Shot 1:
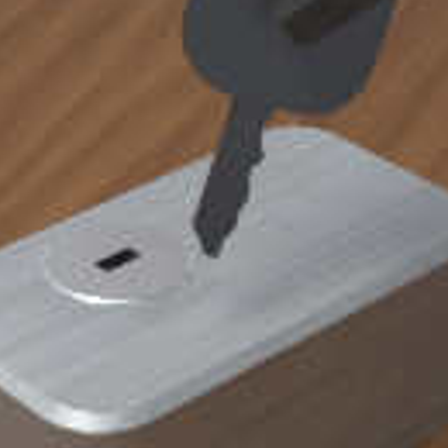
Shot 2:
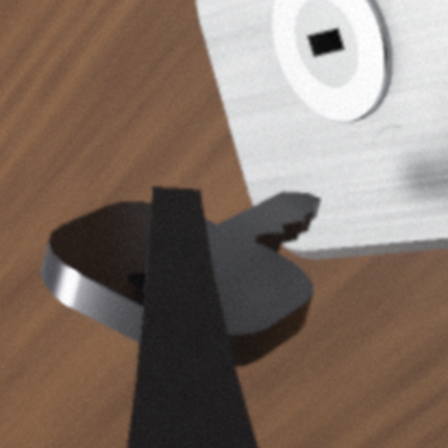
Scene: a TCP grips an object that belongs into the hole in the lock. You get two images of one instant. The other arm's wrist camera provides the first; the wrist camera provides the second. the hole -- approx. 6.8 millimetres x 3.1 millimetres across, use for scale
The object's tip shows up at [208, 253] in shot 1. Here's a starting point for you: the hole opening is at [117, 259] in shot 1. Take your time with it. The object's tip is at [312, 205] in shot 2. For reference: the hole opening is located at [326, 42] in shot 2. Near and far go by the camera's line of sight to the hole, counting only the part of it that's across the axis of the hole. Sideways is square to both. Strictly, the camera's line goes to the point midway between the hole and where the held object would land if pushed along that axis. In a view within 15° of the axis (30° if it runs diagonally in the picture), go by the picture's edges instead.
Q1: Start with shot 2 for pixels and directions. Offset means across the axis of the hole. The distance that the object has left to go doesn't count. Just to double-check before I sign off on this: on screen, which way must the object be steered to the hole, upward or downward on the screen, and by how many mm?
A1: Upward, 19 mm

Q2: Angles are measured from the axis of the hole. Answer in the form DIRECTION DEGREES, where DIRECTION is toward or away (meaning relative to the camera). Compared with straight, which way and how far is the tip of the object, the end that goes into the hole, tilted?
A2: away 24

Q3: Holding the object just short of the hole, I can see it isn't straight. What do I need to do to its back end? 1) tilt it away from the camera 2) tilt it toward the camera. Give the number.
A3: 1

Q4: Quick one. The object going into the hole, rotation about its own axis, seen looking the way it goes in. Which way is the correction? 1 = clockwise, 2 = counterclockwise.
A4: 2
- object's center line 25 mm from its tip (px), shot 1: [266, 79]
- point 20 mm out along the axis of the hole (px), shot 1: [116, 137]
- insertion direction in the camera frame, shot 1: [-0.02, 0.84, 0.54]
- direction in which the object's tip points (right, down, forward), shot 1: [-0.31, 0.92, 0.25]
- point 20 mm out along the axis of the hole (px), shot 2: [209, 79]
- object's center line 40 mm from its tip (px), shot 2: [154, 291]
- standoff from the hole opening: 10 mm
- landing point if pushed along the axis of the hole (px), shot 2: [368, 183]
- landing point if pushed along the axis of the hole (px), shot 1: [207, 314]

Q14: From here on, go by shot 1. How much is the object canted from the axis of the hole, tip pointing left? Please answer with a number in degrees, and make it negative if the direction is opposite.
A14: 17
